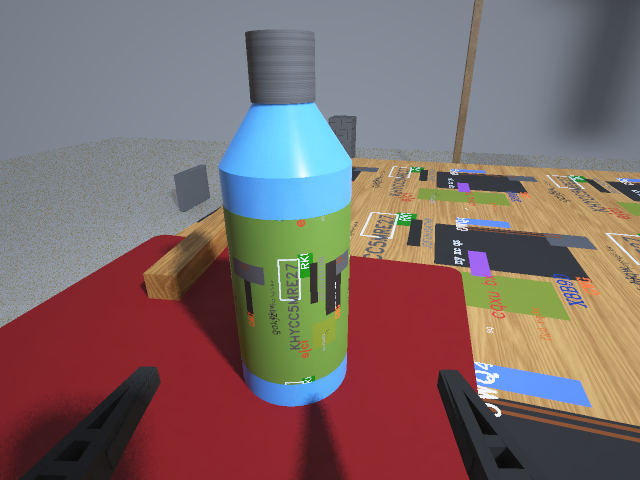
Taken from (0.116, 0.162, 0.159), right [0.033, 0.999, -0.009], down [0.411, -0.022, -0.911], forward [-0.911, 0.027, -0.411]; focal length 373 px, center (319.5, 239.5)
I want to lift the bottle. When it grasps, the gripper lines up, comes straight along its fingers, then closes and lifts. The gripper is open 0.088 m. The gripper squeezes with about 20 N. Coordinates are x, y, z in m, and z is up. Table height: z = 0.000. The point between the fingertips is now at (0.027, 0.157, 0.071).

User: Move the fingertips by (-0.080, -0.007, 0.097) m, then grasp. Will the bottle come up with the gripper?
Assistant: Yes

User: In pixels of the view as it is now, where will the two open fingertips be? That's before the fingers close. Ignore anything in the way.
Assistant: (167, 47) and (384, 45)

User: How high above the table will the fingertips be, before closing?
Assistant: 0.168 m

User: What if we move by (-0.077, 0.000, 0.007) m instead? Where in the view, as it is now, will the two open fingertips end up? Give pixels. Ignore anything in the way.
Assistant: (211, 250) and (389, 250)

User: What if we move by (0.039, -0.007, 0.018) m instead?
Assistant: (37, 451) and (478, 458)

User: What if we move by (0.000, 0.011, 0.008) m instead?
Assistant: (191, 353) and (478, 355)
